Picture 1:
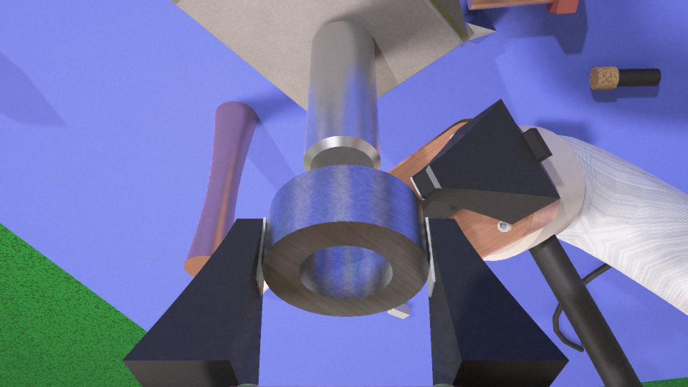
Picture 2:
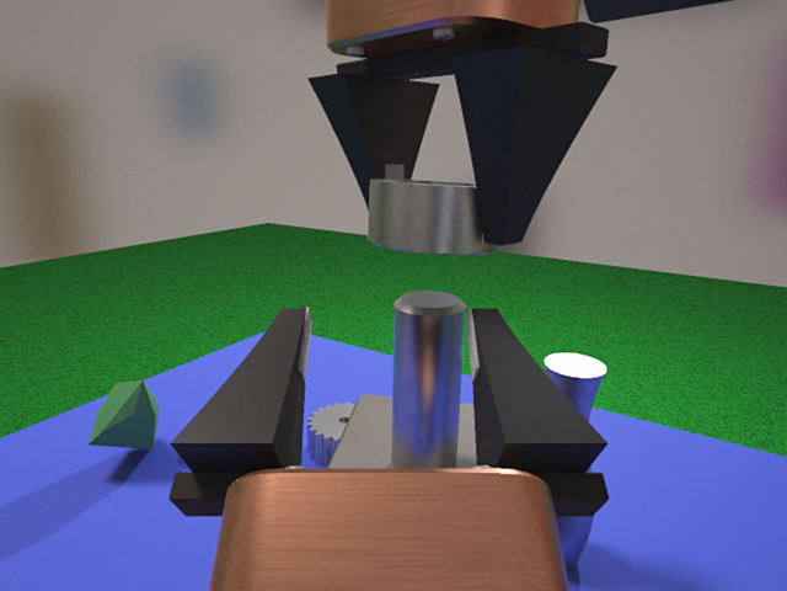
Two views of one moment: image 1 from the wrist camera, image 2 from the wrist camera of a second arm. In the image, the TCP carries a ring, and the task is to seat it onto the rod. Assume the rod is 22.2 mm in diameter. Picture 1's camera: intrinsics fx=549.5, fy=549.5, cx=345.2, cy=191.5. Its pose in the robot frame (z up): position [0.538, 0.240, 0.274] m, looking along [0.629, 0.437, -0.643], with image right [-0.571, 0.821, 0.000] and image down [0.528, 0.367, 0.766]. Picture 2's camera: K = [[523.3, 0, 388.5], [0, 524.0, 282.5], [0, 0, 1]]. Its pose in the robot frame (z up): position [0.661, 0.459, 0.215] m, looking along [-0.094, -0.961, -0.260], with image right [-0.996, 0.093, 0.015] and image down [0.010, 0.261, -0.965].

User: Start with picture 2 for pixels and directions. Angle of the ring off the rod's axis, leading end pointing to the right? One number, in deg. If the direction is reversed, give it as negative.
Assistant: -2
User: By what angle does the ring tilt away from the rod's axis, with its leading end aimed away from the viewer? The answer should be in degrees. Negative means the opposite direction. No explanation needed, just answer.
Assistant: -2
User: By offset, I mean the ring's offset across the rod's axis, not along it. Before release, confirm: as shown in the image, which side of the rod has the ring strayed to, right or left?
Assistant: Right
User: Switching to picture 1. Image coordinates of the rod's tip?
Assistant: (342, 168)
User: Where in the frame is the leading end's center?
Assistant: (345, 218)
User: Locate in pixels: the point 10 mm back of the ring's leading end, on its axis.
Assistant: (345, 248)
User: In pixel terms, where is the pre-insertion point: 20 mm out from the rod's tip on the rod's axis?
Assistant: (341, 225)
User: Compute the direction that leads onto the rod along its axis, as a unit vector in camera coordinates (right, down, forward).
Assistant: [0.00, -0.77, 0.64]
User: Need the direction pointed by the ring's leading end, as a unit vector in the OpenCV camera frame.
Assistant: [0.00, -0.73, 0.68]
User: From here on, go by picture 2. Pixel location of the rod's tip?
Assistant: (429, 298)
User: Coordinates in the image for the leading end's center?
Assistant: (434, 242)
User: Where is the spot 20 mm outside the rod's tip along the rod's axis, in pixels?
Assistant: (432, 234)
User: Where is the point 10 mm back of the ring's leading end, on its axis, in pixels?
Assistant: (436, 209)
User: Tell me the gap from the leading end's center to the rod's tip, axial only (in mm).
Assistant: 17.7
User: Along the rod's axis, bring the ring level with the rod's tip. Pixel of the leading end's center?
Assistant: (432, 299)
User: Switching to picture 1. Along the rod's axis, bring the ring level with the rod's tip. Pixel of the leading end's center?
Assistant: (345, 168)
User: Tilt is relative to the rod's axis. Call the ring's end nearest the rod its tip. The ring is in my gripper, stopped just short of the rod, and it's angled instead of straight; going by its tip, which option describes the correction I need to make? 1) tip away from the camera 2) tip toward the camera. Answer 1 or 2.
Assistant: 2
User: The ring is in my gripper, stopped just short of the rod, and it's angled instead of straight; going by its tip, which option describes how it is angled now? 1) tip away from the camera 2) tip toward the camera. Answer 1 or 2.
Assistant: 1
